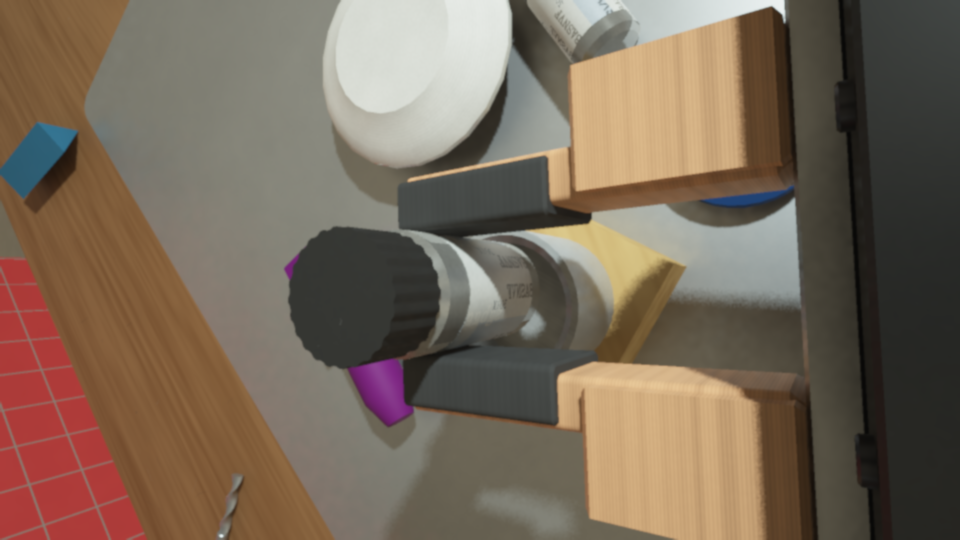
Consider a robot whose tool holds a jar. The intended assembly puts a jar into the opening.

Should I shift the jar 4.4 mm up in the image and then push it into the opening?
No. That move goes the wrong way. Move the jar 4.4 mm down in the image. Then push it straight in.
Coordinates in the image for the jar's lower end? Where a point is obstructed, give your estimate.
[499, 289]
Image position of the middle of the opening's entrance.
[502, 306]
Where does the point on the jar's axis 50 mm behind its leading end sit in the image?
[363, 296]
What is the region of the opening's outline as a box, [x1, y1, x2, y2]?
[448, 242, 563, 370]
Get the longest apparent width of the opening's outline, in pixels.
128 px
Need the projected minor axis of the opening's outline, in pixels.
115 px
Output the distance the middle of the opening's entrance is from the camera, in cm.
12.9 cm
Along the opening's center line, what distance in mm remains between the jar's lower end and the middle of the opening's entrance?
1.1 mm
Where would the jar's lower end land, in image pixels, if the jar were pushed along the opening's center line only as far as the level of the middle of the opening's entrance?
[501, 288]
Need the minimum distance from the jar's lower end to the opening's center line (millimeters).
4.4 mm
